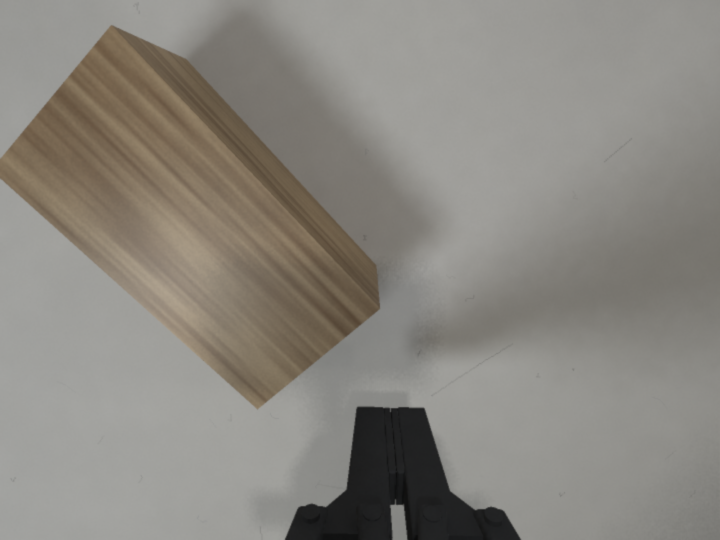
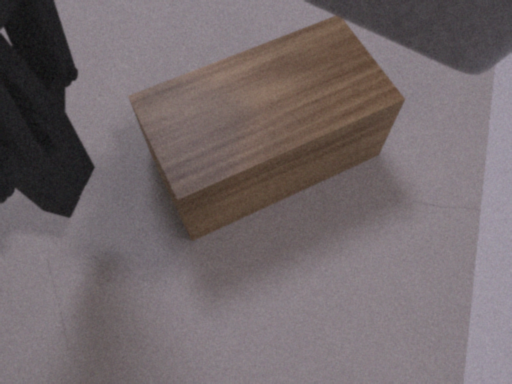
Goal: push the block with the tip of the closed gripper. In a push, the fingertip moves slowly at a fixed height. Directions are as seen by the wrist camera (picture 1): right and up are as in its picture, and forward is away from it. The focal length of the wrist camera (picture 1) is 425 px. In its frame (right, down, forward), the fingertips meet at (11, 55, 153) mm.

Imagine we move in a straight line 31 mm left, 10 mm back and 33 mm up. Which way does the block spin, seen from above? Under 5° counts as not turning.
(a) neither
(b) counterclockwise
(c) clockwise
a

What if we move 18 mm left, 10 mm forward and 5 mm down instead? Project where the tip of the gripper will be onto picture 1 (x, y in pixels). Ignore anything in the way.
(342, 425)

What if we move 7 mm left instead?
(369, 421)

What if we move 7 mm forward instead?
(388, 415)
